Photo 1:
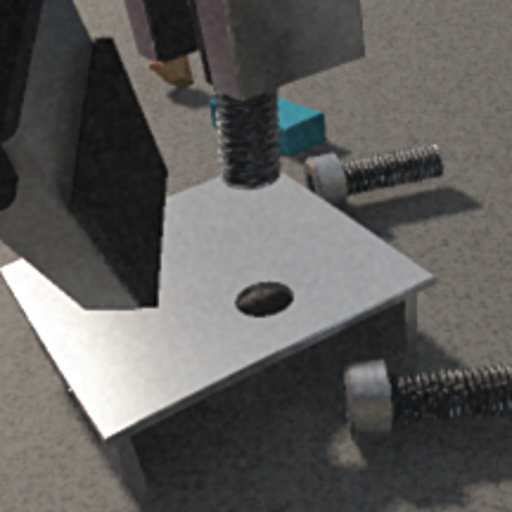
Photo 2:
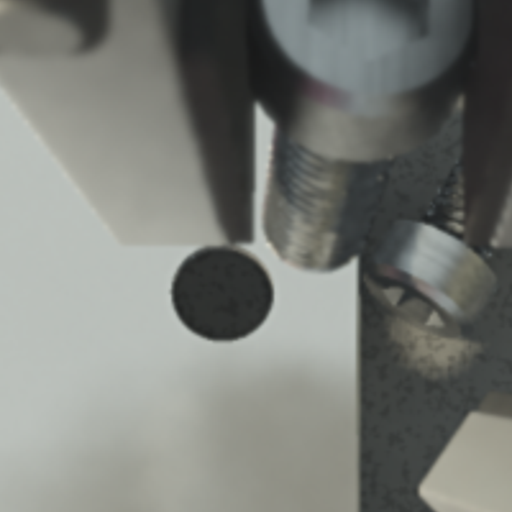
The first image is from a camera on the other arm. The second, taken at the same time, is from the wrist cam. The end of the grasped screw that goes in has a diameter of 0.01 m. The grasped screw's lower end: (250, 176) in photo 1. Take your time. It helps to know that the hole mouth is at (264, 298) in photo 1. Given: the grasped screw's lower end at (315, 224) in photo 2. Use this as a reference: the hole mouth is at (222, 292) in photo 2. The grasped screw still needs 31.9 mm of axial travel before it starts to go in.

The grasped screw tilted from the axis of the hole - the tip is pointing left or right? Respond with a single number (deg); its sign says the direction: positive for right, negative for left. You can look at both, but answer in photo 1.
-4

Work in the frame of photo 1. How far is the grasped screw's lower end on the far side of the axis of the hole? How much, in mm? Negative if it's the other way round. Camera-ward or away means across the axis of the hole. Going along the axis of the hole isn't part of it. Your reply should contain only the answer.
-9.8

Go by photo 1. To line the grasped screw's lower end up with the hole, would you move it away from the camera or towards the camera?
away

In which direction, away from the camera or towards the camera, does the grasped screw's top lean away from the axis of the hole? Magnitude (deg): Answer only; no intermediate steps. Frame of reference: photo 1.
towards, 2°
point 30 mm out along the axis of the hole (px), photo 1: (244, 160)
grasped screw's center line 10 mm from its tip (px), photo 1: (247, 120)
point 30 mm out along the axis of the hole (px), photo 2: (213, 191)
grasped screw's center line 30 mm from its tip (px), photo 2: (356, 50)
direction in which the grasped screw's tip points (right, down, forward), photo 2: [-0.15, 0.25, 0.96]
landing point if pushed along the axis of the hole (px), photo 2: (304, 325)
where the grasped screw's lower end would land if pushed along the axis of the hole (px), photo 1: (272, 329)

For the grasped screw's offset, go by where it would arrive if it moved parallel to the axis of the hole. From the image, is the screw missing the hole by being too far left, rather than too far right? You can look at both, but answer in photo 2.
No
